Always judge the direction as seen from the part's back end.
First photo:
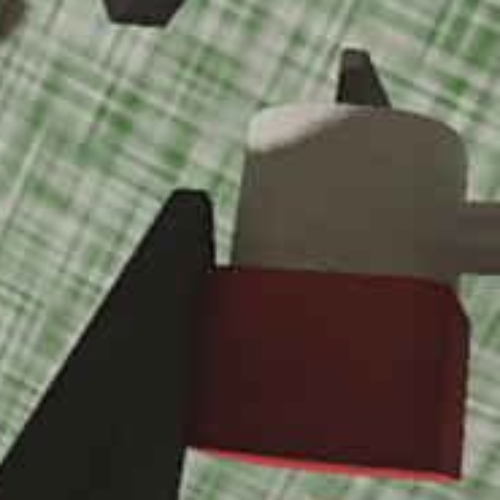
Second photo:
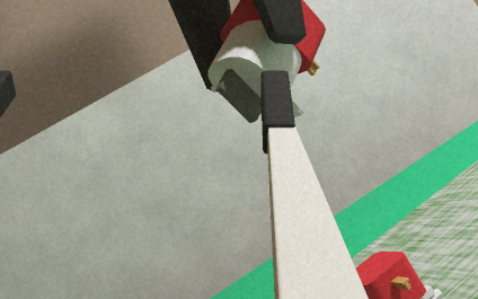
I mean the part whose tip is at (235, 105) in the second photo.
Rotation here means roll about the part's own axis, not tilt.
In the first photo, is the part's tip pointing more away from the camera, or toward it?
Away

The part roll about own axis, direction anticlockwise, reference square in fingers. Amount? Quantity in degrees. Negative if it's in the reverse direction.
11
